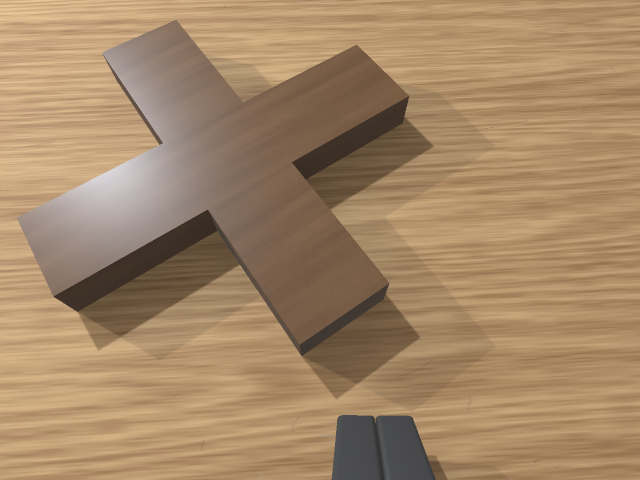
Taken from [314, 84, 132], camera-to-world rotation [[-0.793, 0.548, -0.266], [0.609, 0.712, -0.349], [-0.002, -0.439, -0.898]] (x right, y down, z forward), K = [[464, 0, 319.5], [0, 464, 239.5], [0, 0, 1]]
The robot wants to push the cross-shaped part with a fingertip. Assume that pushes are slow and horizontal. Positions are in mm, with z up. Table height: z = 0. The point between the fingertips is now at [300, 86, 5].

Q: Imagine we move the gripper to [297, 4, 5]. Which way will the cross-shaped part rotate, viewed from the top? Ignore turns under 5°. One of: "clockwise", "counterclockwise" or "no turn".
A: clockwise
